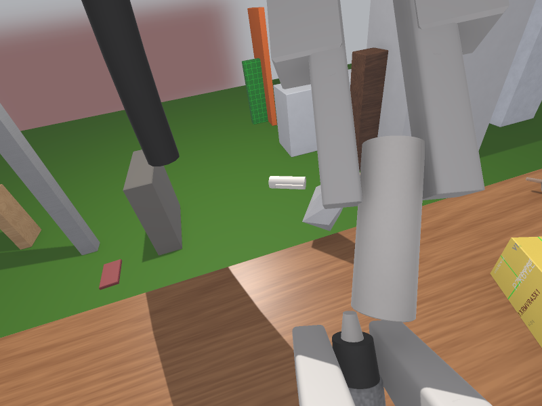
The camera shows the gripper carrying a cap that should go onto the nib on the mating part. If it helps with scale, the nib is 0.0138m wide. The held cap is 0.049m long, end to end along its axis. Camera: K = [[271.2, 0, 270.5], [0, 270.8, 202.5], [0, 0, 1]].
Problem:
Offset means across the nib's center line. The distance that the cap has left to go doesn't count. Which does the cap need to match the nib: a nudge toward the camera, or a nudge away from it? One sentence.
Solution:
It needs a nudge away from the camera.
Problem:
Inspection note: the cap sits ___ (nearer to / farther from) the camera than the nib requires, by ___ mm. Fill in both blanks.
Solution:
Nearer to, 5 mm
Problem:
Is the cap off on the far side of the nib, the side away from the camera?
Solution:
No
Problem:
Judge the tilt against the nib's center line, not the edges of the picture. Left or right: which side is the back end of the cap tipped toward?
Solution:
Right
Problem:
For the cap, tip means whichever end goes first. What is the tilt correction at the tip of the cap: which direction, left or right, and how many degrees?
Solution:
Right, 10°
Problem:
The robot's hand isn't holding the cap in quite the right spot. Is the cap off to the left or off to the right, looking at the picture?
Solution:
It's off to the right.
